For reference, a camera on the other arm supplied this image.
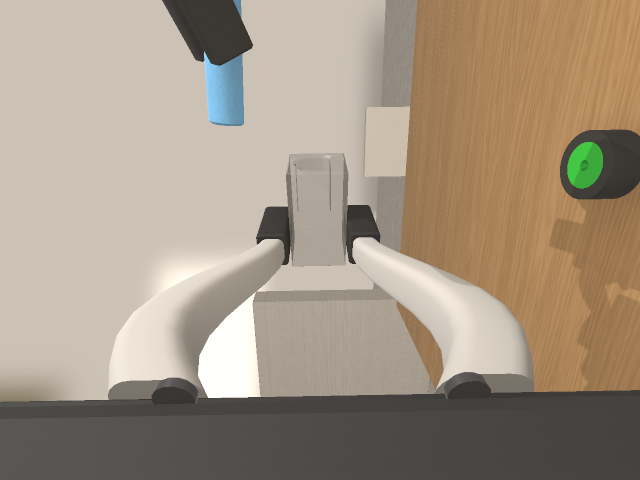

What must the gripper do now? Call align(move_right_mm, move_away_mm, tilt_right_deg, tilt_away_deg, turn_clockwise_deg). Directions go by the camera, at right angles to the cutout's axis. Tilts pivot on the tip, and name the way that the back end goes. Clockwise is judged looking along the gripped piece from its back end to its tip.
align(24.1, -9.3, -6, -5, 24)
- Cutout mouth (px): (316, 162)
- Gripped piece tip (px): (229, 123)
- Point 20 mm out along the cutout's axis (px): (315, 86)
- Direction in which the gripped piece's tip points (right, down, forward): [-0.07, 0.88, 0.46]
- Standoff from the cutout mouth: 10 mm
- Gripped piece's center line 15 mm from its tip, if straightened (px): (220, 64)
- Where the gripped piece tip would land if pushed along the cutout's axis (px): (234, 156)
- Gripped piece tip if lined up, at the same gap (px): (316, 126)
